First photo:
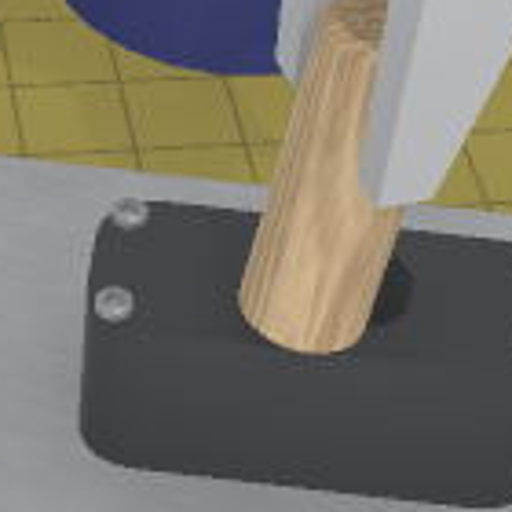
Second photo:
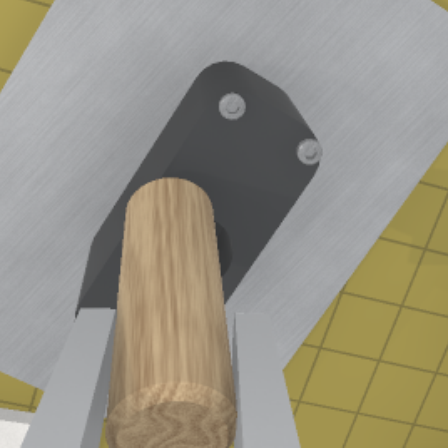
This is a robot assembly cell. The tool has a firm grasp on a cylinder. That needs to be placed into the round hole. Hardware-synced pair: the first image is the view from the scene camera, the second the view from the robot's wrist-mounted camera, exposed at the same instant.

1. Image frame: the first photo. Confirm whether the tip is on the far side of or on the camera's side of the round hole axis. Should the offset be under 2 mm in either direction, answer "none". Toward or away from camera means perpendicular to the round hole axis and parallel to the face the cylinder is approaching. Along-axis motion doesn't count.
camera's side
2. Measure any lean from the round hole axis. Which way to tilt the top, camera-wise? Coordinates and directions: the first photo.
Toward the camera.
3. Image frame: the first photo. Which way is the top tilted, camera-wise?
Away from the camera.
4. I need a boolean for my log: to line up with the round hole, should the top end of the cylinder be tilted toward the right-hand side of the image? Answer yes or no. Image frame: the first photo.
no
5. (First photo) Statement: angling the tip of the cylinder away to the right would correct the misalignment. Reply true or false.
true
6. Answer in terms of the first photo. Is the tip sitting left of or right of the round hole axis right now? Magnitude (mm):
left, 8.4 mm
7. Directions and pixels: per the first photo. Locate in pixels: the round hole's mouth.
(351, 283)
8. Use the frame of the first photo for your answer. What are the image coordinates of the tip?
(299, 317)
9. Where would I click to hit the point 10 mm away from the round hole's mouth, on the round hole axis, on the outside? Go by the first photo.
(358, 242)
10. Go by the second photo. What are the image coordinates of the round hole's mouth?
(190, 253)
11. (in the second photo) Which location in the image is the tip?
(169, 209)
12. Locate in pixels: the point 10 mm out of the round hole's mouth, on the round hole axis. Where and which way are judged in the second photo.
(192, 274)
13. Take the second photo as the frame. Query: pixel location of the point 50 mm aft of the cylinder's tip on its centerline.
(171, 373)
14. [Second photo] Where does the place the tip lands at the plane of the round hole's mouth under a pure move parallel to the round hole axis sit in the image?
(169, 207)
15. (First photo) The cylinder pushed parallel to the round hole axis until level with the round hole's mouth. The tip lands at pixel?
(298, 324)
